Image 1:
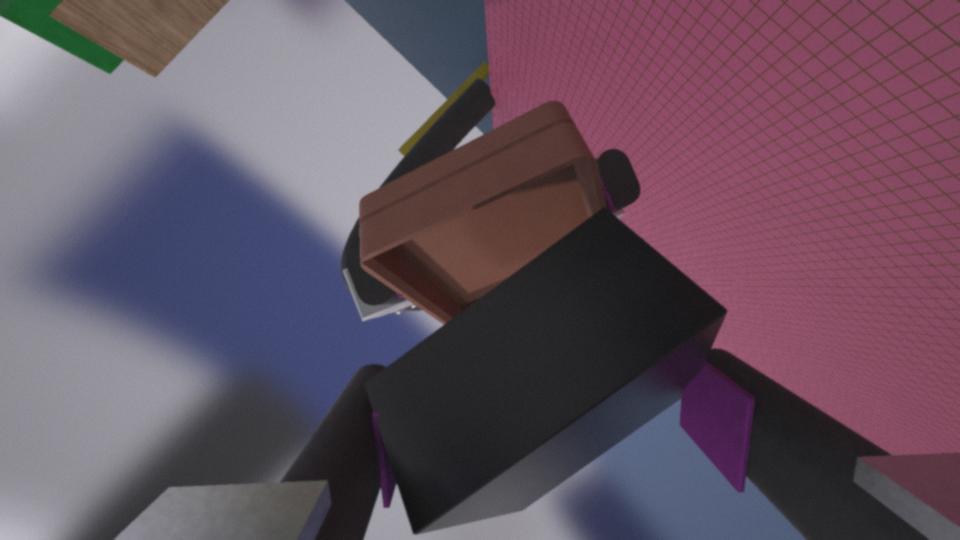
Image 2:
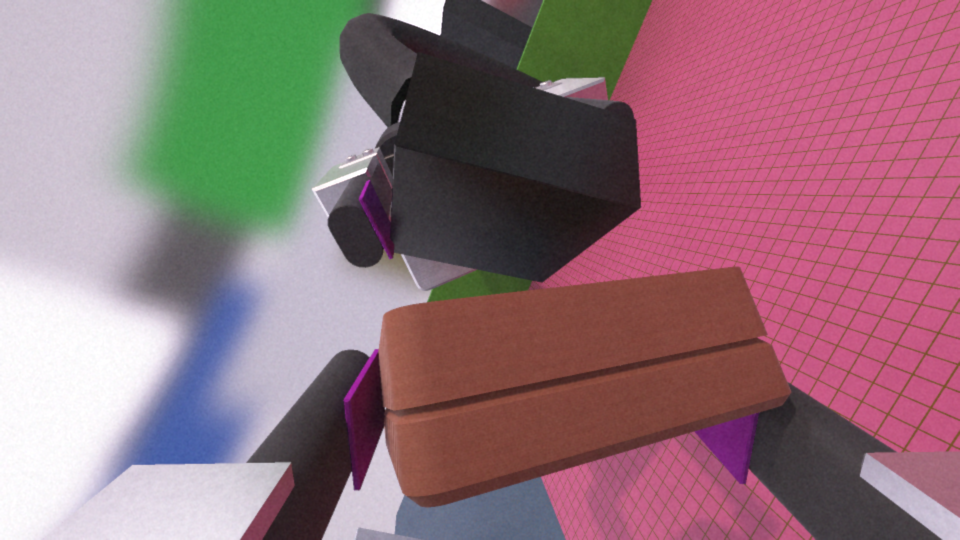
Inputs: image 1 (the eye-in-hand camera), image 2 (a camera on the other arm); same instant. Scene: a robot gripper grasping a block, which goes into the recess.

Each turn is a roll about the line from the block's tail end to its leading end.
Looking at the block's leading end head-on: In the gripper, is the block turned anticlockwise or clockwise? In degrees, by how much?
23 deg clockwise
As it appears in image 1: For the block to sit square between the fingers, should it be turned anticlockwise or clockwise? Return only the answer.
Clockwise
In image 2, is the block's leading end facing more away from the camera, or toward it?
Toward
